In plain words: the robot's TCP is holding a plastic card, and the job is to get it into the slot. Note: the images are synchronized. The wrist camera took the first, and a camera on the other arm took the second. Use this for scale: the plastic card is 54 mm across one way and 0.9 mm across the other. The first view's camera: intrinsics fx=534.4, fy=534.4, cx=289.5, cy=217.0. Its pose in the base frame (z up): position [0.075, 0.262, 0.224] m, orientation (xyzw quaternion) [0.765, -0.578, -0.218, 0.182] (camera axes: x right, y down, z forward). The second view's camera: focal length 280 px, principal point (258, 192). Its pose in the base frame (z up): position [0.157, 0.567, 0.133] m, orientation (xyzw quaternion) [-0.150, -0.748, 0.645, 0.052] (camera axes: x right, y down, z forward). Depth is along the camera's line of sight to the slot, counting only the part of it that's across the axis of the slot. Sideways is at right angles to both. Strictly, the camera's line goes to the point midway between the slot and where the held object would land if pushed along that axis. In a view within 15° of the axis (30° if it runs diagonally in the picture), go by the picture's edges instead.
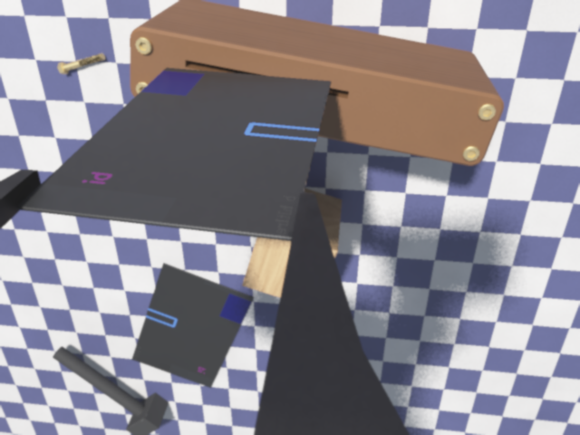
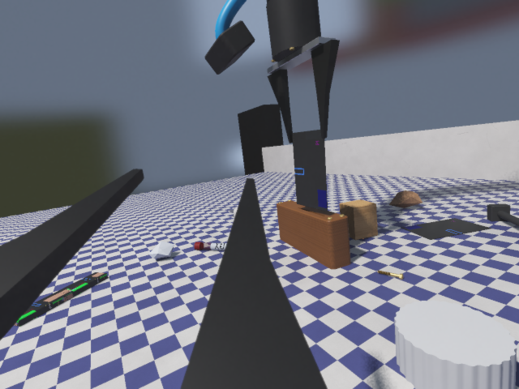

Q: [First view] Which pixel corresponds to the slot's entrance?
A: (266, 79)
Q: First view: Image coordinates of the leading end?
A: (247, 75)
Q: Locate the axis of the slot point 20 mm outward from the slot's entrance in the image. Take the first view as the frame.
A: (255, 100)
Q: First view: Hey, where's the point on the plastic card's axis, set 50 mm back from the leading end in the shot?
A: (203, 142)
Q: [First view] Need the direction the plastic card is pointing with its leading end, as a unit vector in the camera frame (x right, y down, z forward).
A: [0.15, -0.55, 0.82]
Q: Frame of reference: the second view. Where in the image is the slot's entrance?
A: (310, 211)
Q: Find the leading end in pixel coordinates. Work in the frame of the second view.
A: (311, 207)
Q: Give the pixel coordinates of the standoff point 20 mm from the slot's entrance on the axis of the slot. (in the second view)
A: (309, 195)
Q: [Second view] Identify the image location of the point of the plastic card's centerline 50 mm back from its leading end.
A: (308, 163)
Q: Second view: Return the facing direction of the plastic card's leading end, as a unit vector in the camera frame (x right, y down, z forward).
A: [0.09, 0.98, 0.17]
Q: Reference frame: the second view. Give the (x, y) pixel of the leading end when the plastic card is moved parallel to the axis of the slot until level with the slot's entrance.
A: (311, 212)
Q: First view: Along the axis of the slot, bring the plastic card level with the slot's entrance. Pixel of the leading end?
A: (251, 69)
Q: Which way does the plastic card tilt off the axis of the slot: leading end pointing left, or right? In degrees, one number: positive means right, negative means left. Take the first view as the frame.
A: 1
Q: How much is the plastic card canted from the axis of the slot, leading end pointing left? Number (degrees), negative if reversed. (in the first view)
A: -1
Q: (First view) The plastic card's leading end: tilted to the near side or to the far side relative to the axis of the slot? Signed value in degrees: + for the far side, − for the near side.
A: -2
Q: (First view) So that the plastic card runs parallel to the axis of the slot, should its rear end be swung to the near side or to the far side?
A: near side
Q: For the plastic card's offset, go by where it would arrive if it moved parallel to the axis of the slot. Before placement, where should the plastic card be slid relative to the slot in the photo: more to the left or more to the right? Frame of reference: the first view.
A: It should be slid more to the right.
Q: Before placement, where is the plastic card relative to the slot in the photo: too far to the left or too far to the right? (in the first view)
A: It's too far to the left.
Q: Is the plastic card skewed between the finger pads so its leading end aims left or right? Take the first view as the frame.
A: right
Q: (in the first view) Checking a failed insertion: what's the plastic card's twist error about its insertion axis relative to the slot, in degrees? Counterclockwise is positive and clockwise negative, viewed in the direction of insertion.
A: 7°
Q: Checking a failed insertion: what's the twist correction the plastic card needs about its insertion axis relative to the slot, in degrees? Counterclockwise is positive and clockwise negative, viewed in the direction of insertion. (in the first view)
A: -7°
